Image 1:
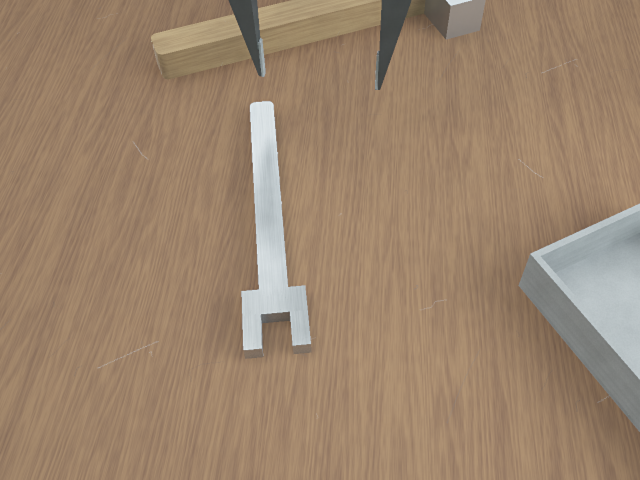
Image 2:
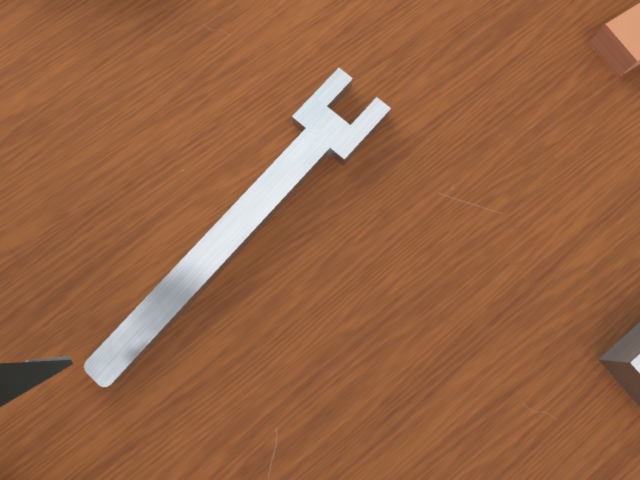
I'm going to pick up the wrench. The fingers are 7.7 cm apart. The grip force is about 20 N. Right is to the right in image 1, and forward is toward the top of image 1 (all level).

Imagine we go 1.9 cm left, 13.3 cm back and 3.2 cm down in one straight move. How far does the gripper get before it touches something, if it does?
All the way
